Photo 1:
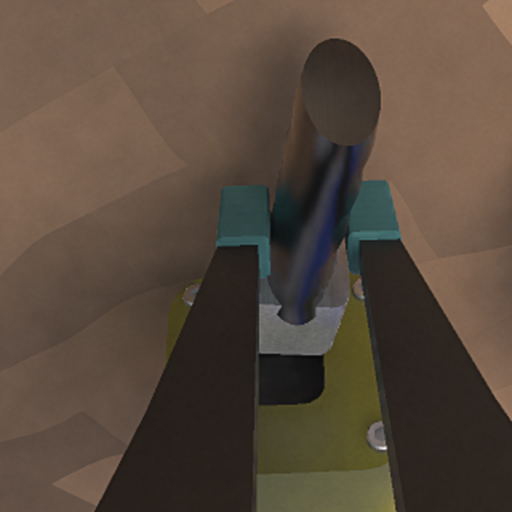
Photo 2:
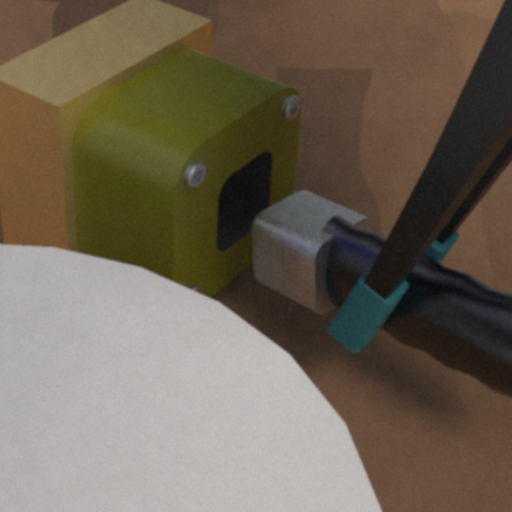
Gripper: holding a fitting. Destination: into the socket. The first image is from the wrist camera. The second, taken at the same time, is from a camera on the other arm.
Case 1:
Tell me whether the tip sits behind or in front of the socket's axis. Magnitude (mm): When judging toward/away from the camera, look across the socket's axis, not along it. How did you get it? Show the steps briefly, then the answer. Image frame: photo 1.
Photo 1: tip at (283, 312), socket at (271, 358)
Photo 2: tip at (279, 235), socket at (244, 201)
Let g be the gap along the axis, d the offset away from photo 1's camera, and s the offset to the right in photo 1
s ≈ 2.8 mm
In photo 1 it looks 7.8 mm out along the axis: 0.55 g + 0.84 d - 0.01 s = 7.8
In photo 2 it looks 9.6 mm out along the axis: 0.89 g + 0.31 d - 0.34 s = 9.6
Solving: g = 11.2 mm, d = 2.0 mm
Final answer: Behind, 2.0 mm

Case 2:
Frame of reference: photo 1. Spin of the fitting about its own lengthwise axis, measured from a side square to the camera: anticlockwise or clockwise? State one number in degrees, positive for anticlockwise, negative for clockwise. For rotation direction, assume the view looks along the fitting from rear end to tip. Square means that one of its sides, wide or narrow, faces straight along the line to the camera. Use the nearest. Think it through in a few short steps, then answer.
Across its tip, its midline runs from (238, 310) to (328, 314)
Square to the camera, that would run from (240, 300) to (327, 324)
So it's rolled about 14° anticlockwise
Final answer: 14

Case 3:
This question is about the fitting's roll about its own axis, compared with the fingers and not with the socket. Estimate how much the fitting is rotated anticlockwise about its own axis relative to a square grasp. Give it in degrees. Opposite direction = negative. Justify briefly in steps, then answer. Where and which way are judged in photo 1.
Across its tip, its midline runs from (238, 310) to (328, 314)
Square in the fingers, that would run from (238, 310) to (328, 313)
So it's rolled about 1° clockwise
Final answer: -1

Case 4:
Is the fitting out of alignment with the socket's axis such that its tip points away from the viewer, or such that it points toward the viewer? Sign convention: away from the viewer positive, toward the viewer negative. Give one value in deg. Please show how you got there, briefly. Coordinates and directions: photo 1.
Tip at (283, 312)
50 mm back along its center line: (329, 137)
If it were straight, that would be at (272, 104)
The difference has a component of 30.9 px toward the viewer
At about 4.84 px/mm, that's 30.9 / 4.84 = 6.4 mm
Its rear end leans asin(6.4 / 50) = 7° that way, so its tip points away from the viewer
Final answer: 7

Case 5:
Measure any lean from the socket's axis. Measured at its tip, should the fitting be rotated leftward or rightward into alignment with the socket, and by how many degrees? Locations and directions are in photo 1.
Rightward, 9°

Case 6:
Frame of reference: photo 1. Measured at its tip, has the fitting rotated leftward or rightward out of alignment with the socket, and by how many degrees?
Leftward, 9°
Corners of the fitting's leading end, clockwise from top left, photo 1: (239, 270), (326, 275), (330, 355), (238, 352)
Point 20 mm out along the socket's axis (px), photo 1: (266, 292)
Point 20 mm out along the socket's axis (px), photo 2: (323, 237)
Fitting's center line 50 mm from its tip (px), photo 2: (483, 333)
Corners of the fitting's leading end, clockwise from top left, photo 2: (250, 217), (305, 186), (306, 251), (254, 283)
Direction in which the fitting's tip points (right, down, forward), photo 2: [-0.66, -0.36, 0.66]
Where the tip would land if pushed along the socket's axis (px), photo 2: (236, 214)
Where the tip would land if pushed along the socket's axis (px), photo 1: (285, 348)

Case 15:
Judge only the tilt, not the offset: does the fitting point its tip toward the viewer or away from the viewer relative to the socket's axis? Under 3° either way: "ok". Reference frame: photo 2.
Away

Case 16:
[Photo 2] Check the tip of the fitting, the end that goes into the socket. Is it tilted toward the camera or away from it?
Away from it
